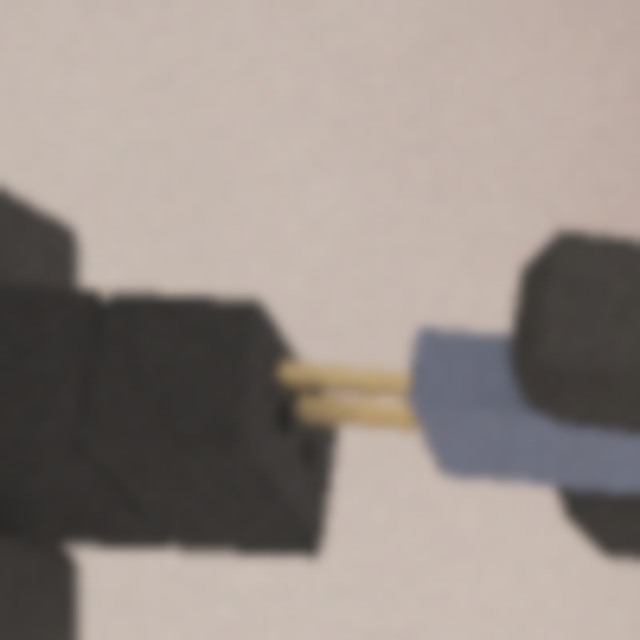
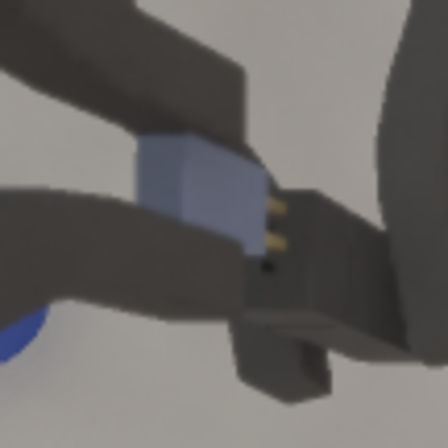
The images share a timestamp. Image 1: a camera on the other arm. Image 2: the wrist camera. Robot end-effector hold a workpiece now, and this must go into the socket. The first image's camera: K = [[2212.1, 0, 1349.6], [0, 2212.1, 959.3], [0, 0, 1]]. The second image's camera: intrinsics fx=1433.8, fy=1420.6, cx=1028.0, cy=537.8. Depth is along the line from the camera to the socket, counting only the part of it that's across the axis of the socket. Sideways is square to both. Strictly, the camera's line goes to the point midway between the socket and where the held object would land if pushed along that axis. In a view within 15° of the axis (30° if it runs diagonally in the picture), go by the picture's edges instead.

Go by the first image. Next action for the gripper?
Swing the workpiece's tail end 2.0° toward the top of the picture and 3.0° toward the viewer, pivoting on its leading end. Move the workpiece 2.2 mm toward the bottom of the picture and 1.1 mm away from the viewer. Then push it straight in.

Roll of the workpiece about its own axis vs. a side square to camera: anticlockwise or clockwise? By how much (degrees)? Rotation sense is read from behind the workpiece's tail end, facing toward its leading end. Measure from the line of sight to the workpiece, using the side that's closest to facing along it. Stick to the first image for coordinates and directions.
Can't tell exactly from this view: probably between 48.0° clockwise and 14.0° clockwise. A closer look or another angle would help.

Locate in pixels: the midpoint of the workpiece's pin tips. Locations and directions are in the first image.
[292, 391]

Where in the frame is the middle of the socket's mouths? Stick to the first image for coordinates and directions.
[296, 434]

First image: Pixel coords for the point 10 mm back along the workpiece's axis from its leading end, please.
[490, 409]

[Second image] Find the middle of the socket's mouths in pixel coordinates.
[267, 248]

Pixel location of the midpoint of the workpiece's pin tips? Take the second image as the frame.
[281, 227]

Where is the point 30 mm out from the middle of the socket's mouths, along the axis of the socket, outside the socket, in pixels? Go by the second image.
[66, 149]

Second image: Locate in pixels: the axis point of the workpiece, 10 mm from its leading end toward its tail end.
[224, 204]

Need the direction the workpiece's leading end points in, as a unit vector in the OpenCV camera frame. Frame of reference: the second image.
[0.00, -0.01, 1.00]

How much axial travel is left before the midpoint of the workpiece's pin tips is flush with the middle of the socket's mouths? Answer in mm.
0.3 mm

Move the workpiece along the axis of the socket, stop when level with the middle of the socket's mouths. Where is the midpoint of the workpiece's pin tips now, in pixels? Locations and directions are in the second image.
[282, 228]

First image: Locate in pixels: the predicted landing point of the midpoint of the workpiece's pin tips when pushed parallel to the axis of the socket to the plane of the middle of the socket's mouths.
[287, 391]
